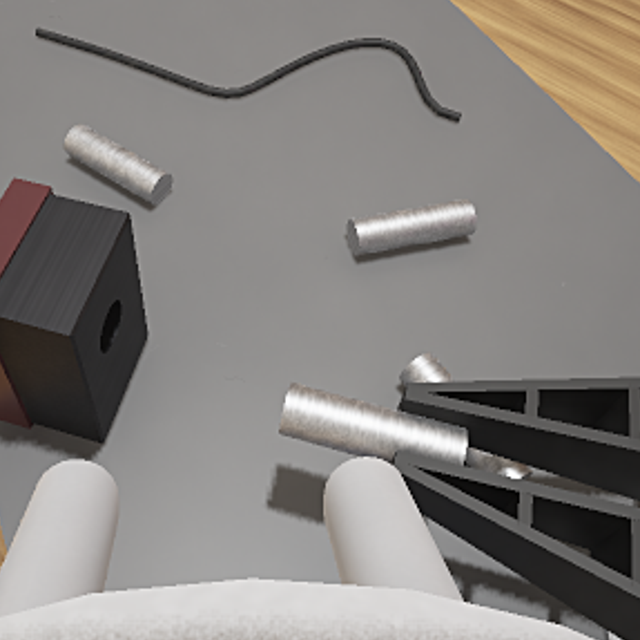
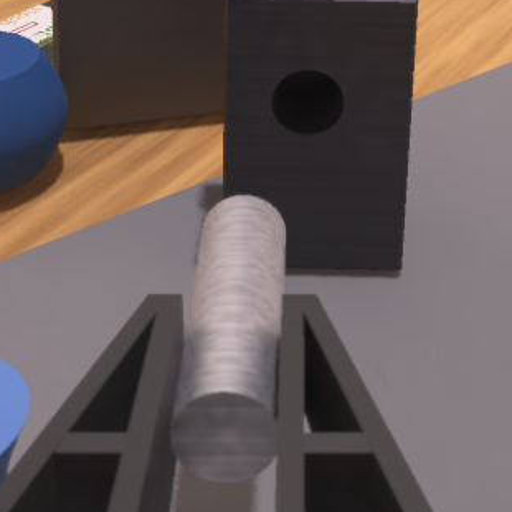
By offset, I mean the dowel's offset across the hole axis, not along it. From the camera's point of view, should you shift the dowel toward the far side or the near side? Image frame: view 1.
The far side
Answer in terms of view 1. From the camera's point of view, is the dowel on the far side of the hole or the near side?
The near side
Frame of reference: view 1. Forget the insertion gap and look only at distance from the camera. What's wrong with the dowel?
Too close to the camera.
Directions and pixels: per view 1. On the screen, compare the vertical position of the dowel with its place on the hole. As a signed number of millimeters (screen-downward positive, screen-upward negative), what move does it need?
-6.6 mm
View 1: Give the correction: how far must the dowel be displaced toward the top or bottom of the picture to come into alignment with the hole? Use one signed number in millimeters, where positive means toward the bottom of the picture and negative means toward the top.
-6.6 mm
